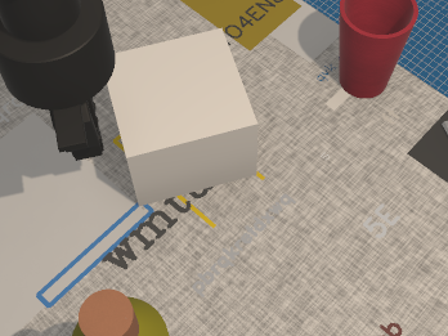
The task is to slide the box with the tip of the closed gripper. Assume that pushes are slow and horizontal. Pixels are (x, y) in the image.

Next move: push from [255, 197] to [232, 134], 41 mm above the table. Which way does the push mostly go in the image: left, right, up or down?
up

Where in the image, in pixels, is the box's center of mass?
[180, 117]

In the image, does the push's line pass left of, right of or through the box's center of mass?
Right of it

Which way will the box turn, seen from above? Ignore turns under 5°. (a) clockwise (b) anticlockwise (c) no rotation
b
